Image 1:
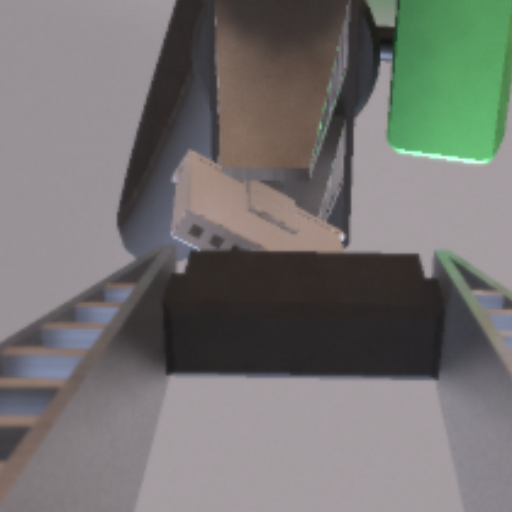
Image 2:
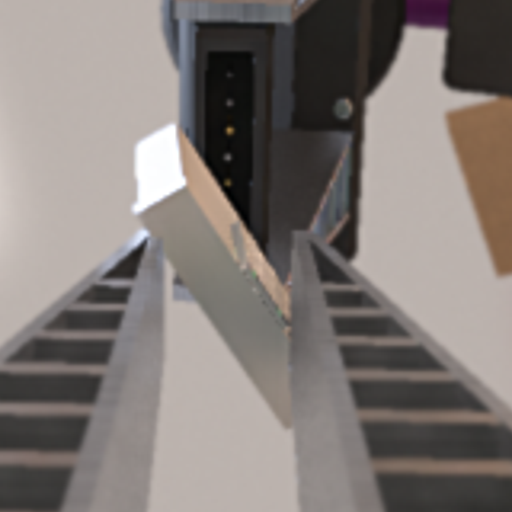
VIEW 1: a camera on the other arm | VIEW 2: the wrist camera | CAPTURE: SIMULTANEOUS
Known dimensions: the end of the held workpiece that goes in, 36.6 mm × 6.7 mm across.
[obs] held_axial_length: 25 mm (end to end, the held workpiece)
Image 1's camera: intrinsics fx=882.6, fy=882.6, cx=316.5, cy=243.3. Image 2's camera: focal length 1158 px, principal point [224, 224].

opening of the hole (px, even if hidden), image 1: [304, 278]
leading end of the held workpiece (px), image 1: [265, 266]
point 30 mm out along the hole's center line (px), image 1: [305, 215]
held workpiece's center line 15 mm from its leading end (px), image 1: [262, 228]
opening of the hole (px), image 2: [228, 173]
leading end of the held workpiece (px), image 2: [222, 232]
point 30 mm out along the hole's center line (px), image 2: [226, 238]
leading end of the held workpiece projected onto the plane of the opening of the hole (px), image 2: [222, 219]
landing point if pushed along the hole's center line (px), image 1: [263, 281]
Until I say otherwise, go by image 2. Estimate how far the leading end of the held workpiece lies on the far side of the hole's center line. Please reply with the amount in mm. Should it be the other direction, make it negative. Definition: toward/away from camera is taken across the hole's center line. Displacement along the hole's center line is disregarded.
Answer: +7.4
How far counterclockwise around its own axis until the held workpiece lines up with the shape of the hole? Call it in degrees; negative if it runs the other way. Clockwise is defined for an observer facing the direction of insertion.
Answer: -32
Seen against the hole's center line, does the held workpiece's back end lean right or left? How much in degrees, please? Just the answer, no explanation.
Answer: 5° right
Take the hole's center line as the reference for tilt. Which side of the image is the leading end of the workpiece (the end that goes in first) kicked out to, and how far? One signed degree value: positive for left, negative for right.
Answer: 5°
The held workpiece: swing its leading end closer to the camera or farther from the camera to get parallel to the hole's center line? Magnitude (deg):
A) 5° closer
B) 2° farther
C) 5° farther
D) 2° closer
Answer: C
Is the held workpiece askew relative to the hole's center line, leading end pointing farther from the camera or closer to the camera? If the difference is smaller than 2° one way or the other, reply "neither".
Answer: closer
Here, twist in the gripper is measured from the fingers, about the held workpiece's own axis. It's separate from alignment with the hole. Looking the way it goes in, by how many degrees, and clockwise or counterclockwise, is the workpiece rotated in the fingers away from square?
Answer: It's rotated 31° counterclockwise away from square.
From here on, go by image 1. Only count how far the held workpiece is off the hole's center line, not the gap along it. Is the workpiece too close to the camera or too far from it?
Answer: Too far
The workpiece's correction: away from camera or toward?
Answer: Toward the camera.
